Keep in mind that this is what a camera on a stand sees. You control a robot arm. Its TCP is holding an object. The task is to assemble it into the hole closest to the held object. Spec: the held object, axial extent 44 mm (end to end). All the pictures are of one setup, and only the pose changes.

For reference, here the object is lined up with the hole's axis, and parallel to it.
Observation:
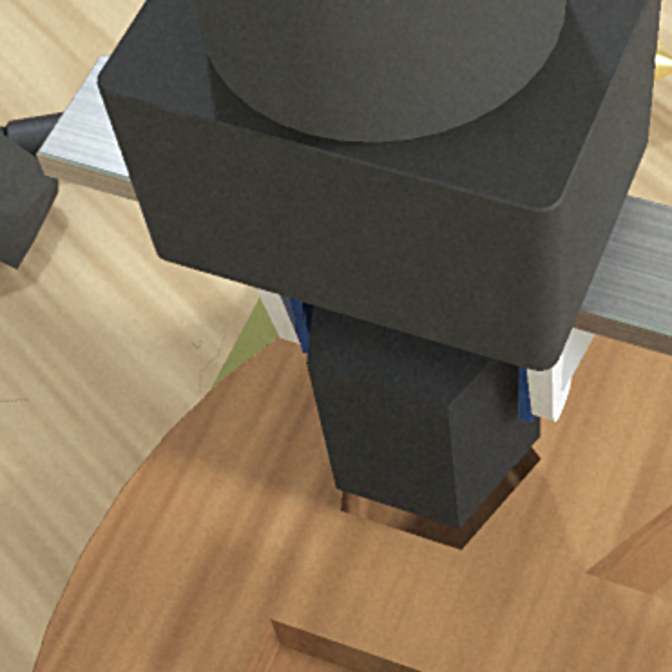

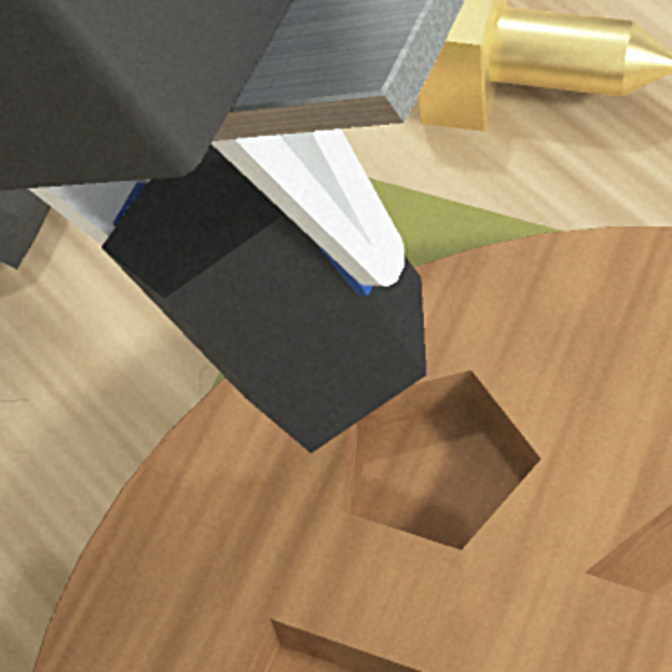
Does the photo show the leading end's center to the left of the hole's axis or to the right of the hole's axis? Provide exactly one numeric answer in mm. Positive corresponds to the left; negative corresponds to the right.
+14
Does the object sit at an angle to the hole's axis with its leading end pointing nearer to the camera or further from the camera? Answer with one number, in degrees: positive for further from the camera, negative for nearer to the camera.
-13
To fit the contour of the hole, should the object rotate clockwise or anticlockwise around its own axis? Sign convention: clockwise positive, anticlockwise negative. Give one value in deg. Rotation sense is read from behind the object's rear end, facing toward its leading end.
-27

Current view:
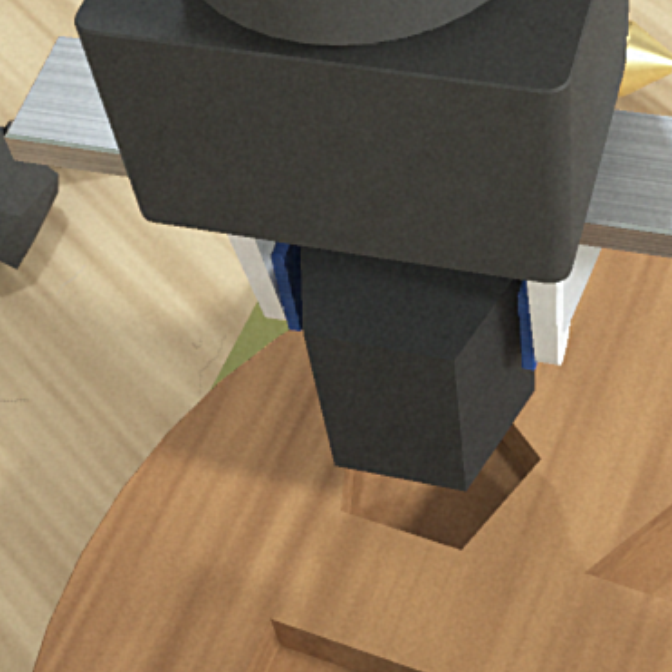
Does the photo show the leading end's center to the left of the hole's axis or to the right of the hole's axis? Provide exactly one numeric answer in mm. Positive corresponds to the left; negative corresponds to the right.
+1
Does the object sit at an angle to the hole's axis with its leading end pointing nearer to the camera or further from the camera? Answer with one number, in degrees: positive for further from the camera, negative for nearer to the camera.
0
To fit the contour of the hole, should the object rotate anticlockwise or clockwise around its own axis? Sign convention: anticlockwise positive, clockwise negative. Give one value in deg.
-7
